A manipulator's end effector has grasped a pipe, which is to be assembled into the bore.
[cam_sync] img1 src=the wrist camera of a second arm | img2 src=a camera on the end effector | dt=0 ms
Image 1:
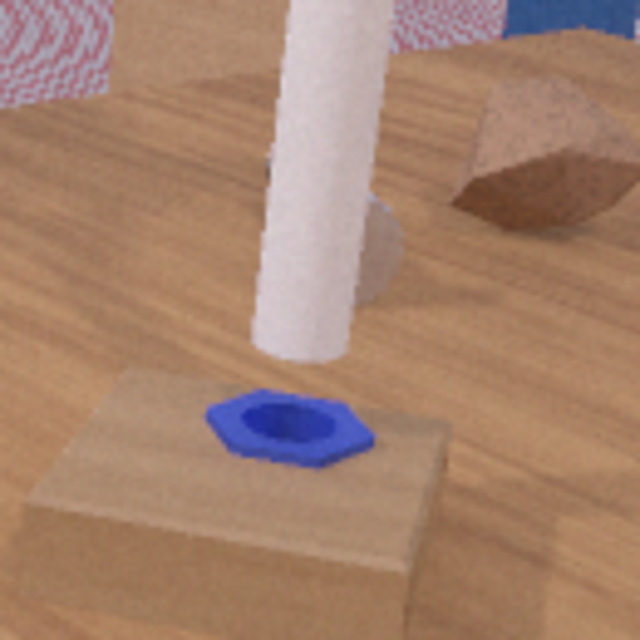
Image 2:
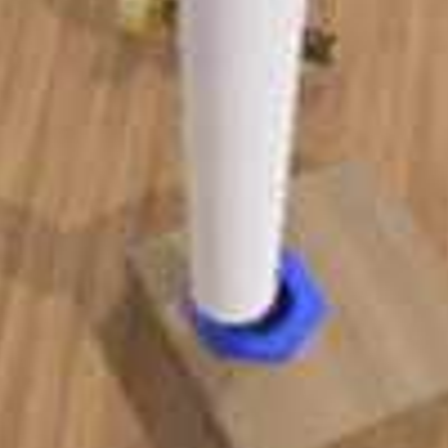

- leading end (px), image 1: (299,342)
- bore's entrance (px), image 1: (289,422)
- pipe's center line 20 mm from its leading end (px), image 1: (316,212)
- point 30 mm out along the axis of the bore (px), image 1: (313,225)
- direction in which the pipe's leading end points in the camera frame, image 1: [-0.07, 0.88, 0.47]
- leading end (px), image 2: (233,287)
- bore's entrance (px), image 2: (255,300)
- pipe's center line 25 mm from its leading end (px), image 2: (235,211)
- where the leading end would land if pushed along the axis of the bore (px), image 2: (234,313)
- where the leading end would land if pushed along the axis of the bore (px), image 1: (291,410)
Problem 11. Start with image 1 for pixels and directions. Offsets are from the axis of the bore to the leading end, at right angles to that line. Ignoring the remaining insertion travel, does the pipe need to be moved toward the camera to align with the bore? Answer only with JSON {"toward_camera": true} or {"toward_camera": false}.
{"toward_camera": true}
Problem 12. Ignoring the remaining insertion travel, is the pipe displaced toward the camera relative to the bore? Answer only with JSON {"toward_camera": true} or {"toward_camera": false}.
{"toward_camera": false}
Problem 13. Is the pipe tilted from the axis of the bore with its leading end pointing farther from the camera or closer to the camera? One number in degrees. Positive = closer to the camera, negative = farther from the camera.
-2.4
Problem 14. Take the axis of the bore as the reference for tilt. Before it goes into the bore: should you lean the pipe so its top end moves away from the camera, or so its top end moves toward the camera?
away
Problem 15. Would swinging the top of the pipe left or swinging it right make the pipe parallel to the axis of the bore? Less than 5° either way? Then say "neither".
neither
